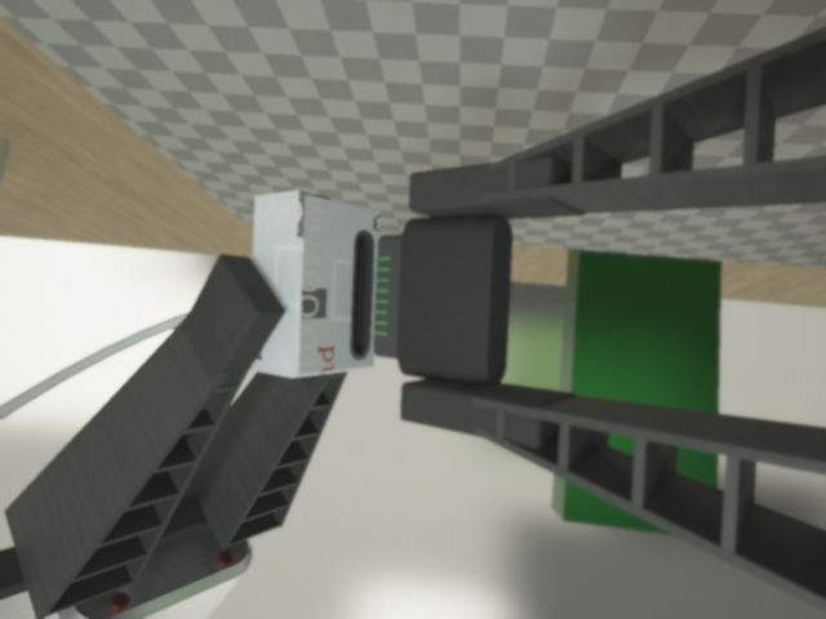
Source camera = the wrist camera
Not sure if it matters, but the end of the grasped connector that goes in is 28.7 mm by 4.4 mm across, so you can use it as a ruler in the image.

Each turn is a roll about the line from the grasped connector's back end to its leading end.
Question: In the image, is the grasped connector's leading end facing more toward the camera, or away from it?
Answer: away
